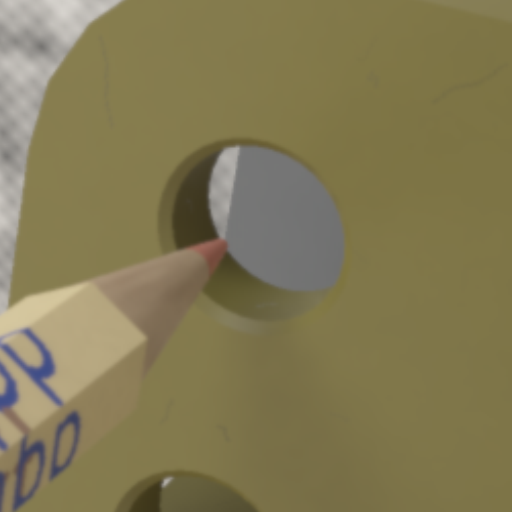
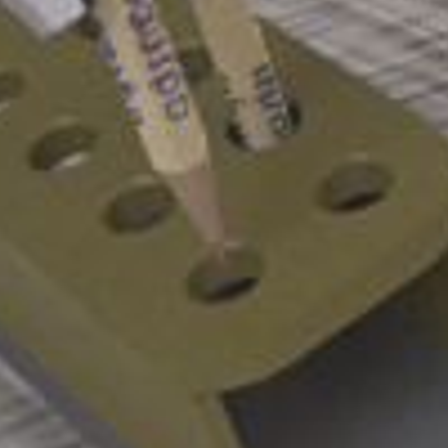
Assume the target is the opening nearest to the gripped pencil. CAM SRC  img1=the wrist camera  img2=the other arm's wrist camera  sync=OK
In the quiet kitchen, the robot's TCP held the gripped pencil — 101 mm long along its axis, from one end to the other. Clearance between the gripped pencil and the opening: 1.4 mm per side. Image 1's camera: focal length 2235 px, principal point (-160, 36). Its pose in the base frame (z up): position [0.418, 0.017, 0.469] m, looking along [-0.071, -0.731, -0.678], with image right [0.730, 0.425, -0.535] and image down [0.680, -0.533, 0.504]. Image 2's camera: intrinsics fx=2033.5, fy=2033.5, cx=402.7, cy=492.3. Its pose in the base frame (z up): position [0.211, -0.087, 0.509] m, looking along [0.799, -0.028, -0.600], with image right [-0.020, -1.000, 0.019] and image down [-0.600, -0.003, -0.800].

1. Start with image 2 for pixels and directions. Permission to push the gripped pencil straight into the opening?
Yes. It's lined up and straight, so push it straight in.
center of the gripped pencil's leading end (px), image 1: (221, 245)
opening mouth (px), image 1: (252, 237)
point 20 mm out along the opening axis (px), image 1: (96, 358)
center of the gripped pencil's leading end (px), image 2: (224, 262)
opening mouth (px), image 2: (224, 271)
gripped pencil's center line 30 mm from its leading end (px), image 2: (147, 70)
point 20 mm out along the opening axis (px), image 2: (174, 148)
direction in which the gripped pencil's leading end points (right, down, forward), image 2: [0.23, 0.65, 0.72]
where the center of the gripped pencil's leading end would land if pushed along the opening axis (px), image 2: (229, 274)
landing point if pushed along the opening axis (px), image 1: (235, 234)
